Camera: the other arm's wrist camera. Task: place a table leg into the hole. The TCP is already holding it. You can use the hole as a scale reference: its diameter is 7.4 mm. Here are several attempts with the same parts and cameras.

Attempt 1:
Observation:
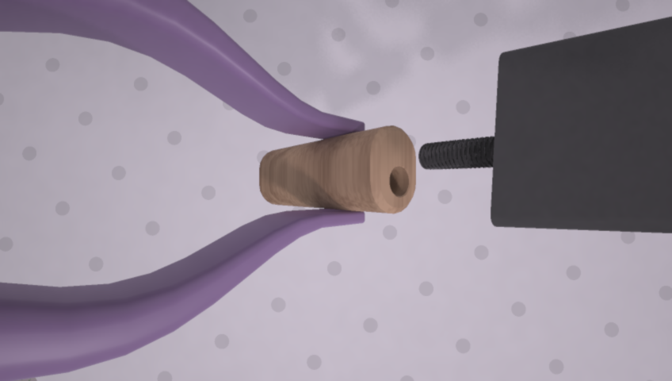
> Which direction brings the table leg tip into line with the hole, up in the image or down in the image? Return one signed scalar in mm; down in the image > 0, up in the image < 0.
5.4

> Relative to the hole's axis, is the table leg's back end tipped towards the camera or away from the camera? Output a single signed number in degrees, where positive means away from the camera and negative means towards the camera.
-2.7
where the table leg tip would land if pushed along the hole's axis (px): [398, 159]

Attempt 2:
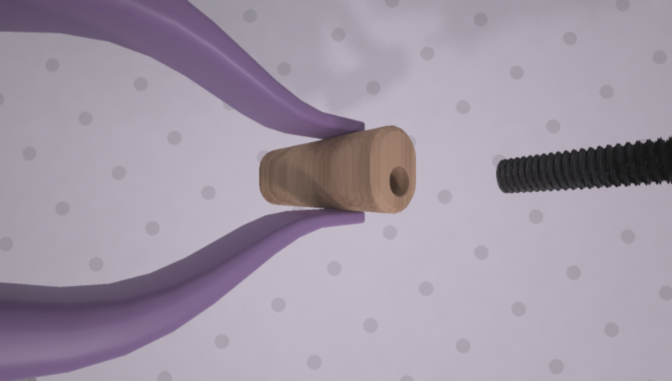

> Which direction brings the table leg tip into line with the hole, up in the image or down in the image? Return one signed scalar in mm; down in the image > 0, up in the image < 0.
0.3

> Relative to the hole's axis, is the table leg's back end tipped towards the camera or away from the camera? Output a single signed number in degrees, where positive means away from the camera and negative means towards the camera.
-0.8
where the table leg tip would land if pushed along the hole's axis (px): [386, 180]

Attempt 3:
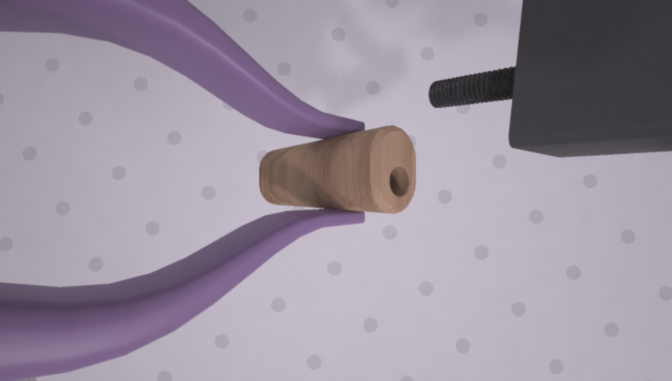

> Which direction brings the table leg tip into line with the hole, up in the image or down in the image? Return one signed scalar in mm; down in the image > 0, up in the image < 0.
18.5
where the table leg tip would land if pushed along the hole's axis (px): [402, 104]

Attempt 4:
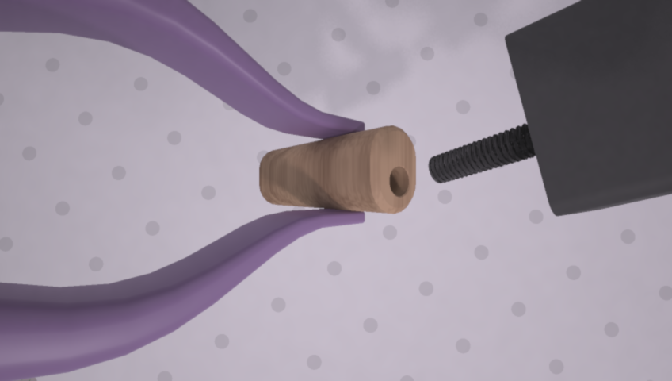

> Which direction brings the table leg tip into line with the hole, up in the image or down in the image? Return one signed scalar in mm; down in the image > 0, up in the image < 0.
2.1

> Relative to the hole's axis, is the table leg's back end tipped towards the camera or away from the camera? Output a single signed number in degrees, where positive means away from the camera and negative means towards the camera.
1.8
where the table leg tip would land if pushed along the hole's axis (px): [390, 172]

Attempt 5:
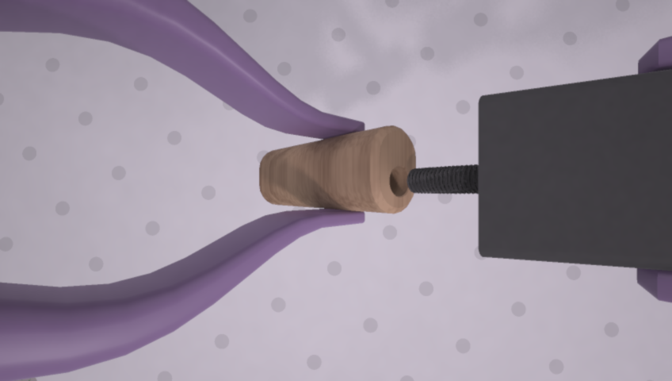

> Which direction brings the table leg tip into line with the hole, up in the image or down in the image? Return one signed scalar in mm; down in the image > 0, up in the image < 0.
0.0

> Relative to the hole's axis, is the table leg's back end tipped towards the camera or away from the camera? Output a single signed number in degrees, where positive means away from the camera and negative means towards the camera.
0.0
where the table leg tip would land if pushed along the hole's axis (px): [400, 181]

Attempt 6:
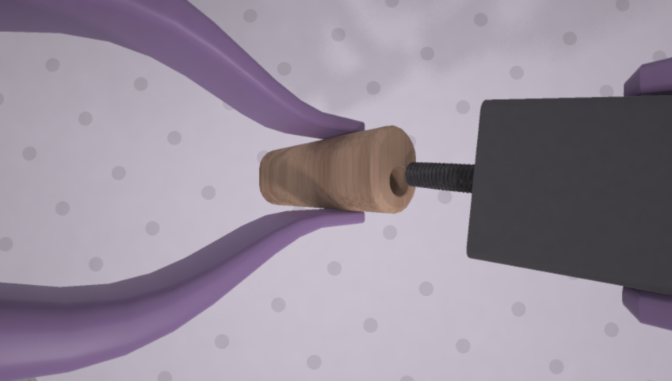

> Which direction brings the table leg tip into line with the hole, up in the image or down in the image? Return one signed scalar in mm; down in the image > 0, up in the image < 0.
1.6
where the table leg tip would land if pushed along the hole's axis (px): [400, 174]

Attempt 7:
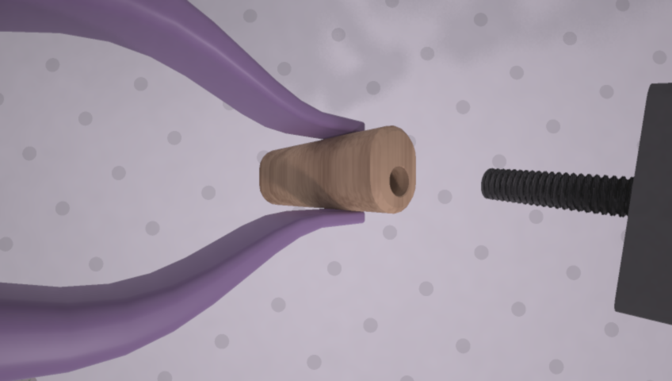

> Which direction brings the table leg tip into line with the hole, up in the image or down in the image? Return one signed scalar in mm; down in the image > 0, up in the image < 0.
-0.9

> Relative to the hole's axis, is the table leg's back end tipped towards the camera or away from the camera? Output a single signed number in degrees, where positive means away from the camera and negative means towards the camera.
-1.0
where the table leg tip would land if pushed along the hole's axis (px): [396, 185]
